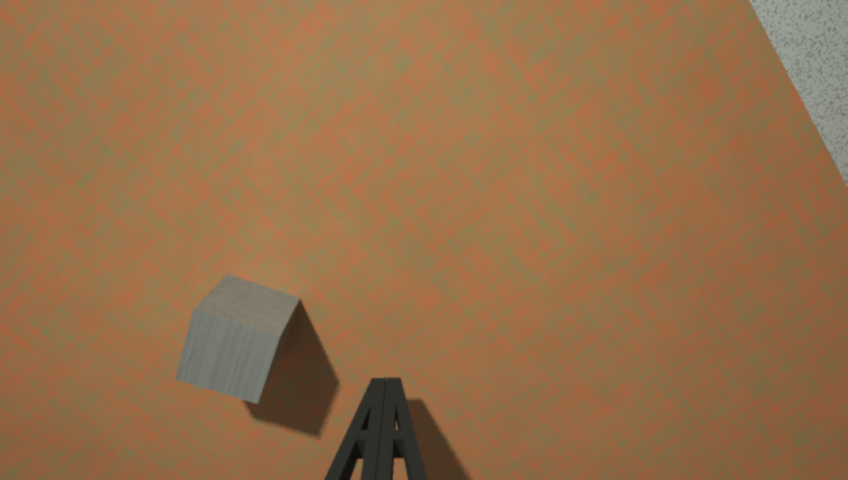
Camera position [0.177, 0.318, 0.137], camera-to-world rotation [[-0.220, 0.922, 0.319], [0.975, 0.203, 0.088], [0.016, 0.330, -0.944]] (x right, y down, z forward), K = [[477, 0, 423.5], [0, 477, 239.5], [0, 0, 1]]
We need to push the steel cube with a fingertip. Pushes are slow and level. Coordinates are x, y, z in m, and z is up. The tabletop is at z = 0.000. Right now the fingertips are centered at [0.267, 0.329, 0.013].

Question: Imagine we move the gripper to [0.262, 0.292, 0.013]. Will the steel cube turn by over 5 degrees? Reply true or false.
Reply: false
